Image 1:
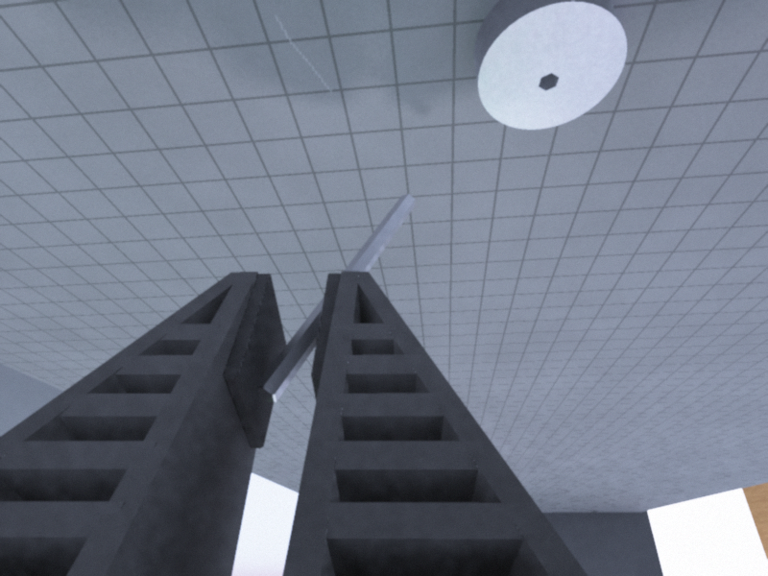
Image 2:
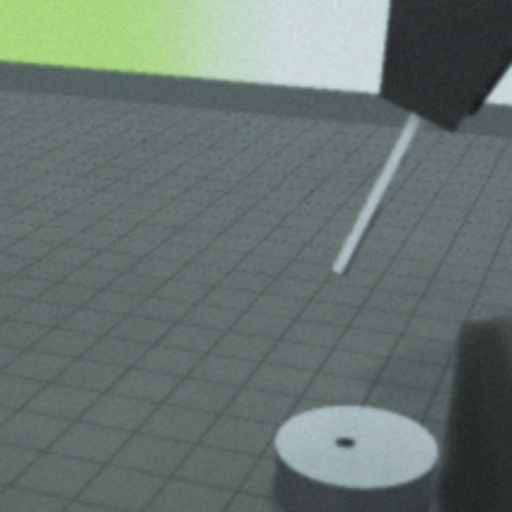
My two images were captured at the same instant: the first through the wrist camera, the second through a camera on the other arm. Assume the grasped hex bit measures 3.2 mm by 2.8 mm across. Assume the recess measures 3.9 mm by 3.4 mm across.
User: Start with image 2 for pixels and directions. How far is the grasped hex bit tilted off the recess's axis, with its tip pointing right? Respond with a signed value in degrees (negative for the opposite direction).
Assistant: -24

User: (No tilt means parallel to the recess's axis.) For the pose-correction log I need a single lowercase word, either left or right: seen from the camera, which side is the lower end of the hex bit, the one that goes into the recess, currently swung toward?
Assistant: left

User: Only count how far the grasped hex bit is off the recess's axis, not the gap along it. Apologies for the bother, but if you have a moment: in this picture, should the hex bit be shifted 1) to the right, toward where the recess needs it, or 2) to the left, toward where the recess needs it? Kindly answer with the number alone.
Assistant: 1

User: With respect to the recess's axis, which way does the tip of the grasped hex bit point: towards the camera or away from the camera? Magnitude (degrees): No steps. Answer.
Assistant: towards, 17°

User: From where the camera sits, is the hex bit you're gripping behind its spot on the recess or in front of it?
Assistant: Behind

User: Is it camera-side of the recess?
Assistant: No.
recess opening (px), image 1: [548, 82]
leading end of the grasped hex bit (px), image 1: [408, 200]
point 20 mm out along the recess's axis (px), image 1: [569, 159]
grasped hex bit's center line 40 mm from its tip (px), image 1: [300, 346]
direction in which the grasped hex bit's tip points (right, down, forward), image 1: [0.39, -0.60, 0.70]
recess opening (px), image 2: [345, 442]
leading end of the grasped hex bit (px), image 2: [338, 273]
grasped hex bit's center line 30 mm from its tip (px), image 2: [416, 122]
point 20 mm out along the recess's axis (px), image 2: [352, 331]
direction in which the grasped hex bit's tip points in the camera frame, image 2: [-0.44, 0.88, 0.17]
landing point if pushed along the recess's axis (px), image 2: [333, 364]
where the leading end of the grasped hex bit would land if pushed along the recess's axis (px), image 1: [406, 133]

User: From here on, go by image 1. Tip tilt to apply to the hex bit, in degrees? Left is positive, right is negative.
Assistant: +17°
